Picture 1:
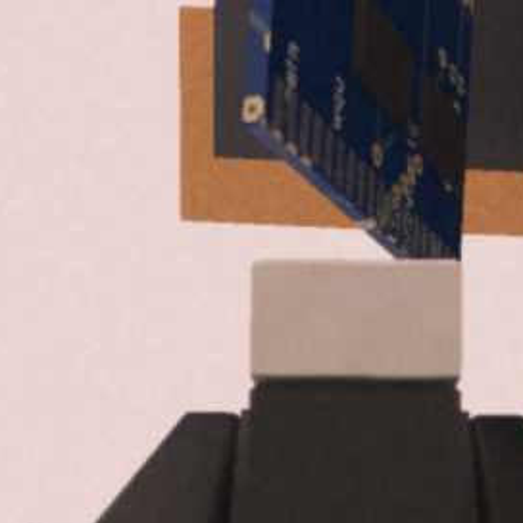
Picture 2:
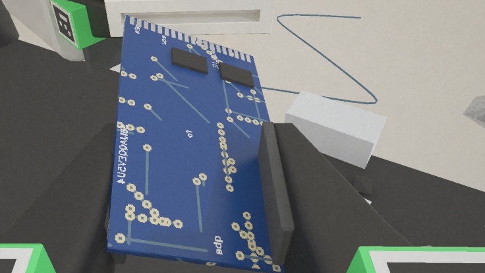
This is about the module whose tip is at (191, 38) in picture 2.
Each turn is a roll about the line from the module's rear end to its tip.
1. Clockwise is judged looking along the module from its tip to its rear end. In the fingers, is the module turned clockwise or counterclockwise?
counterclockwise

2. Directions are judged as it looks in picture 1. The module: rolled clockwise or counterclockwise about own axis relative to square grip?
counterclockwise
